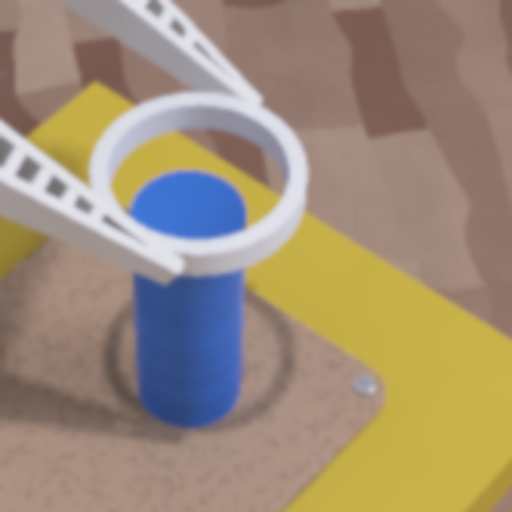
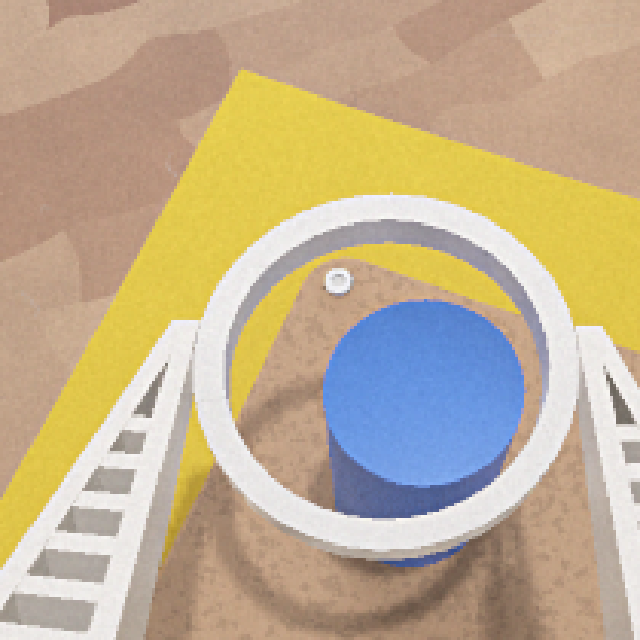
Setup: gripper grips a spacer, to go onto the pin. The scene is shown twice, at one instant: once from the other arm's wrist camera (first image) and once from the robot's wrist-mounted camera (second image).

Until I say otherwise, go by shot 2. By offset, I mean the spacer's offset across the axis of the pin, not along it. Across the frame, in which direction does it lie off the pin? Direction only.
left

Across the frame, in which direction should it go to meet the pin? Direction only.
right
